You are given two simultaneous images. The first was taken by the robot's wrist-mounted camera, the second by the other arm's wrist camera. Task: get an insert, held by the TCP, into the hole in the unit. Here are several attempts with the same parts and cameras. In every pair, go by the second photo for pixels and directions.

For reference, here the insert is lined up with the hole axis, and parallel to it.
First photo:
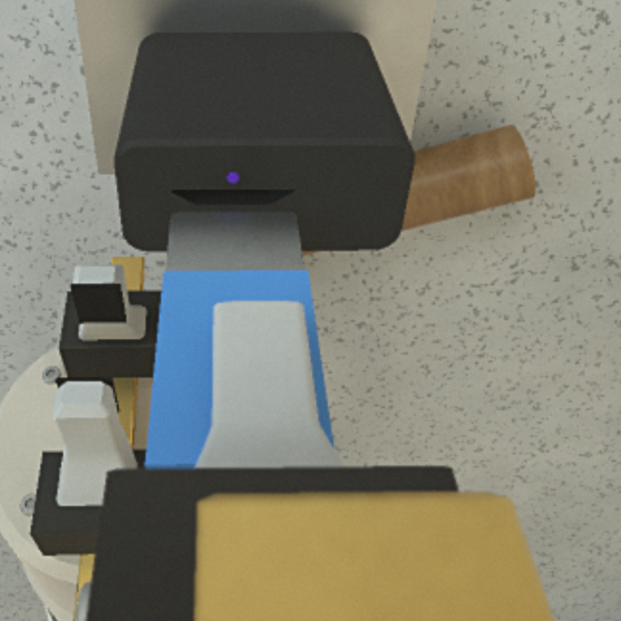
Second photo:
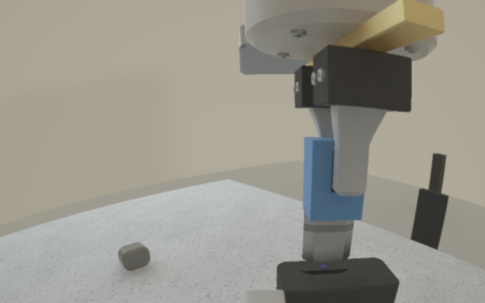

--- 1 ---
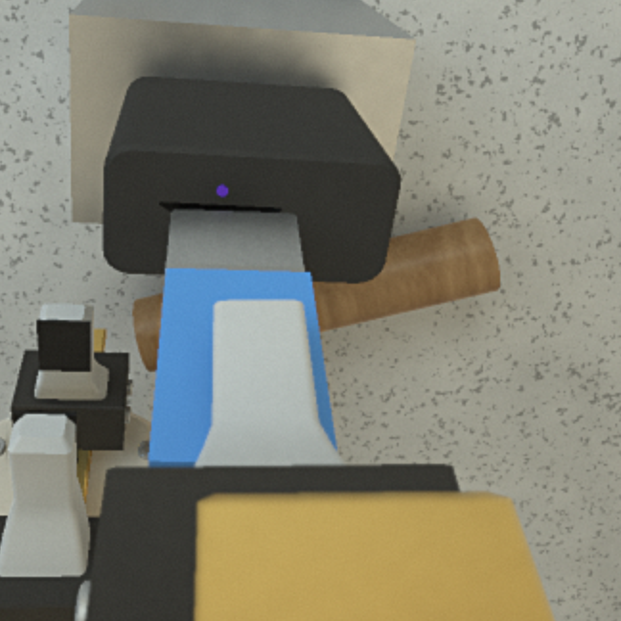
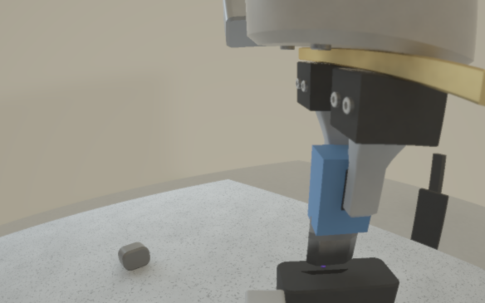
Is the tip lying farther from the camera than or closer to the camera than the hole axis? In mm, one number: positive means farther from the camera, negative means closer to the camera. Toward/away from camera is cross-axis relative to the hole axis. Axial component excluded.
1.7

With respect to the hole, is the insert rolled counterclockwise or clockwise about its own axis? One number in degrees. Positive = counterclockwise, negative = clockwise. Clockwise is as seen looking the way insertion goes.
2

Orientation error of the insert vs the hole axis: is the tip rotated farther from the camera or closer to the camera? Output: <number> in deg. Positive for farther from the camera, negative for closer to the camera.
12

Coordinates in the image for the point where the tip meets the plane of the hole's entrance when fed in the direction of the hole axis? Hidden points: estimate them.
x=329, y=270

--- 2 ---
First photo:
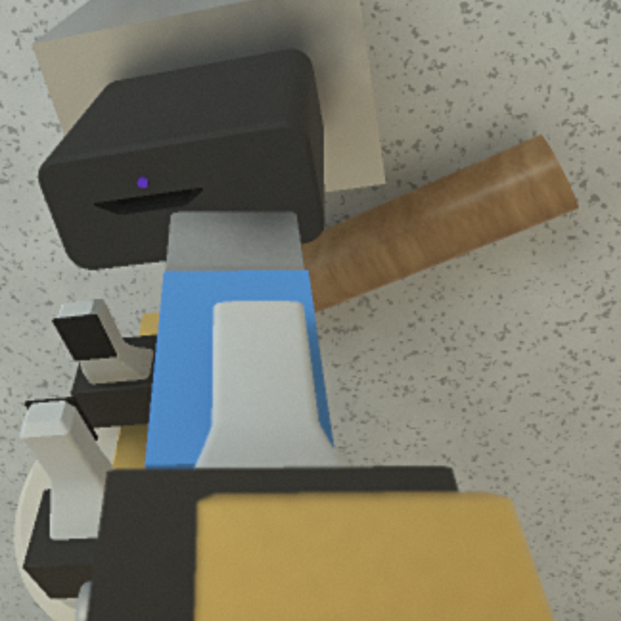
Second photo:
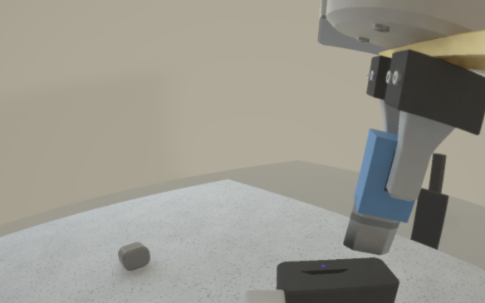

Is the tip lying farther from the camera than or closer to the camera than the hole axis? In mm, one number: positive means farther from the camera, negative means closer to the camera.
6.1

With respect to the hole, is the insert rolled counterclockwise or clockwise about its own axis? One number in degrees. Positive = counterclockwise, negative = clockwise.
-13

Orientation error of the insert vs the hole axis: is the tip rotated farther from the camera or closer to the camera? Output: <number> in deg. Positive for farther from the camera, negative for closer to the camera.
8

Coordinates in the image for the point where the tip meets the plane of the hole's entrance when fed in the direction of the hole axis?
x=362, y=270

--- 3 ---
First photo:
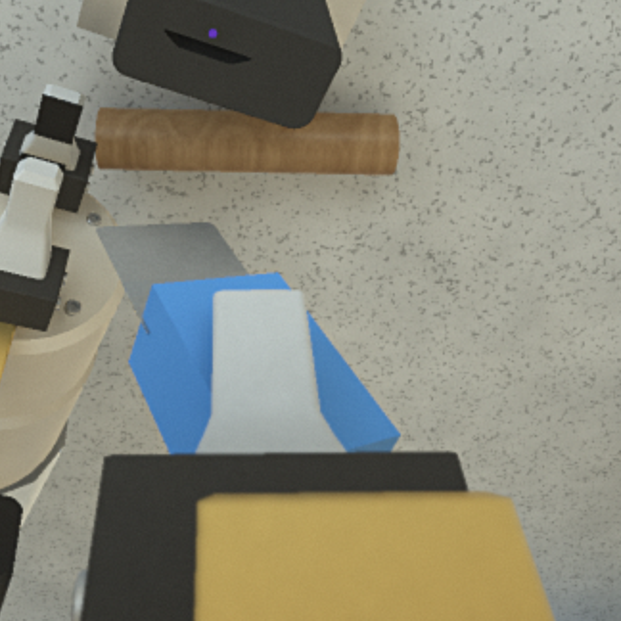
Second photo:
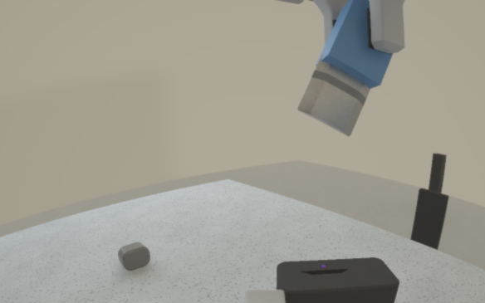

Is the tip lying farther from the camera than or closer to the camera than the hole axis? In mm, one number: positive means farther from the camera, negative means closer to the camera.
-7.2

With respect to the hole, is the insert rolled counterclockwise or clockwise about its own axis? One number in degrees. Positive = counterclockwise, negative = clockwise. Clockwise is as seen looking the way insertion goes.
2

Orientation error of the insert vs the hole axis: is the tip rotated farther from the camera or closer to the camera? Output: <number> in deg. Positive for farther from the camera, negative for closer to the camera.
-15

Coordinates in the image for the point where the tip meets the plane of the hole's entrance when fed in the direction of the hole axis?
x=316, y=279

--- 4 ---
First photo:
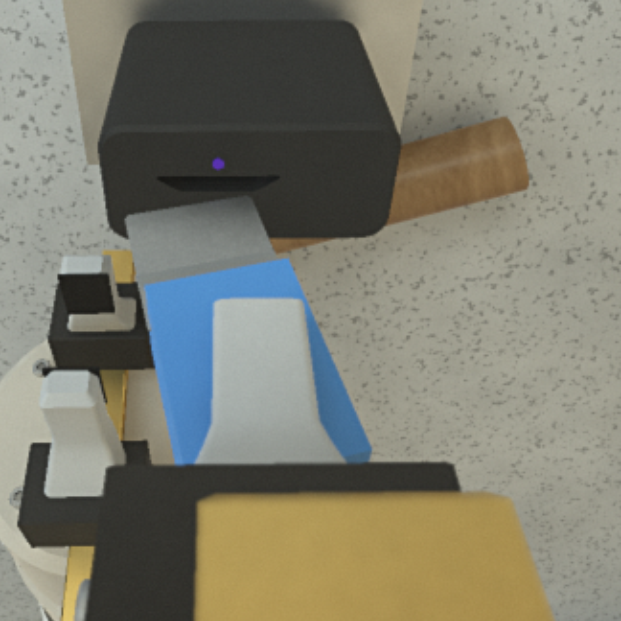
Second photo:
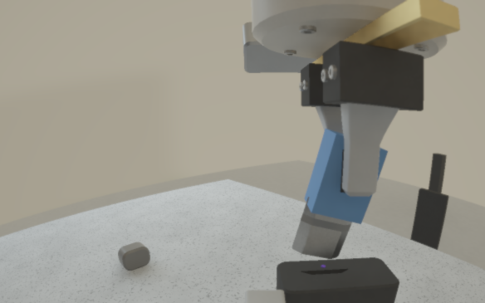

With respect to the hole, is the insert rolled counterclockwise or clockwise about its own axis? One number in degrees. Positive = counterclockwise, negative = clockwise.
0

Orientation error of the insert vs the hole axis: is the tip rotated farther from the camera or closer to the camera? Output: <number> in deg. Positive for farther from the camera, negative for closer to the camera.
0

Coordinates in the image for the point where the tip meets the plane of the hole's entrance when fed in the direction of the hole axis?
x=314, y=271

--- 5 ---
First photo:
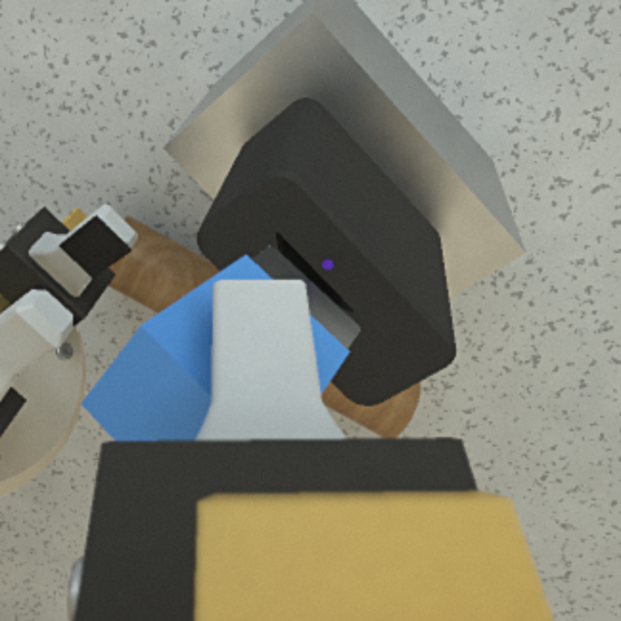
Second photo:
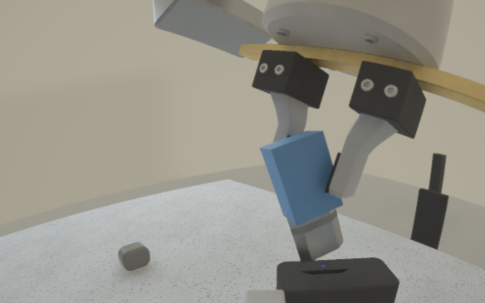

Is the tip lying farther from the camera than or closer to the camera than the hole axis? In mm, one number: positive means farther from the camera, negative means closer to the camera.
1.8

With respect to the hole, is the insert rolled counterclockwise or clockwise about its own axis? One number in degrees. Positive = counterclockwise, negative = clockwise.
13

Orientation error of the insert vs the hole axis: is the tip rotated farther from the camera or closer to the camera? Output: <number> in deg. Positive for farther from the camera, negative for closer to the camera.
6

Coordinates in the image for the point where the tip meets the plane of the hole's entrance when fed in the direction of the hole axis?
x=322, y=269
